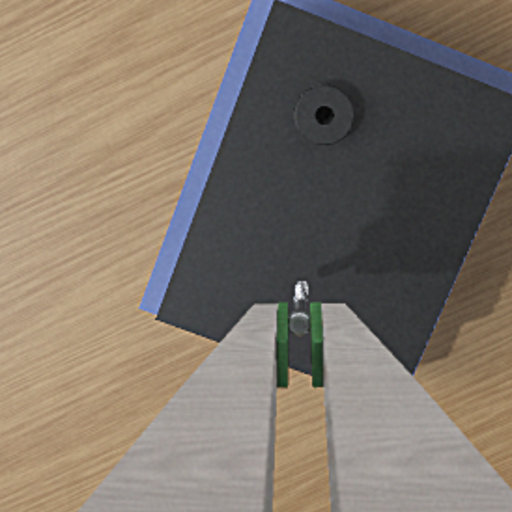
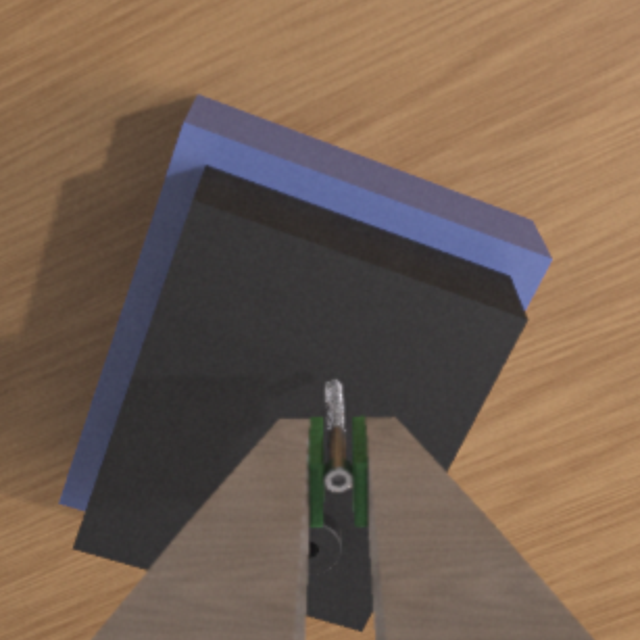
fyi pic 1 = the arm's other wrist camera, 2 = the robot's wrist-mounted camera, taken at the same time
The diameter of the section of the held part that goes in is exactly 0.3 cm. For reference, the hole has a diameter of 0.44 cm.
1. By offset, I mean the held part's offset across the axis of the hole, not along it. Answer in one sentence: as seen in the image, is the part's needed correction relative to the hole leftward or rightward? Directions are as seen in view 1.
Its needed correction is rightward.
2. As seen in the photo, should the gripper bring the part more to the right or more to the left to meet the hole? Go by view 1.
It should bring it more to the right.
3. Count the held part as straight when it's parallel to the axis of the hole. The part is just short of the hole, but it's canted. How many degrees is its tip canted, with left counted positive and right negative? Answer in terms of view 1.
-2°
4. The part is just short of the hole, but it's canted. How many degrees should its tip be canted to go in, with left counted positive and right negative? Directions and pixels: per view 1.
+2°
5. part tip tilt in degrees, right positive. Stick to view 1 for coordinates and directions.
2
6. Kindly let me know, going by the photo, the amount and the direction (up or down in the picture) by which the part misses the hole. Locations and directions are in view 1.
Down, 40 mm
